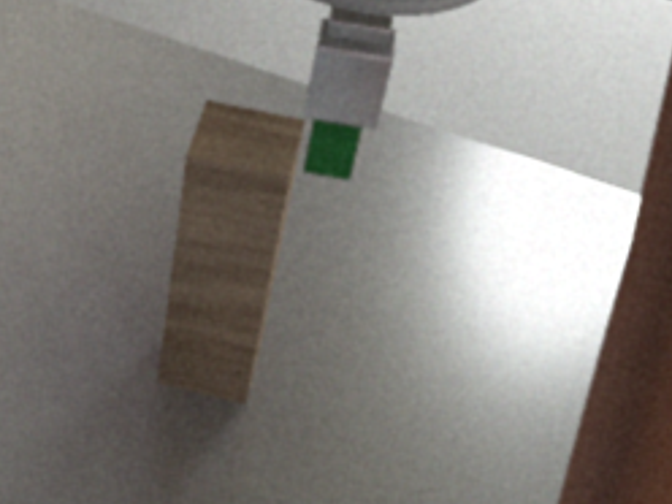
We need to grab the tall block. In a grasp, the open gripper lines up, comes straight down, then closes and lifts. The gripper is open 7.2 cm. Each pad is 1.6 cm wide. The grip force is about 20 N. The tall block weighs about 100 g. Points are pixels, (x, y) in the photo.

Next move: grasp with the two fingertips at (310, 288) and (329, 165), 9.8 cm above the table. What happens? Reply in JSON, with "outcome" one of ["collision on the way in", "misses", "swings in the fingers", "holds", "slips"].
{"outcome": "misses"}
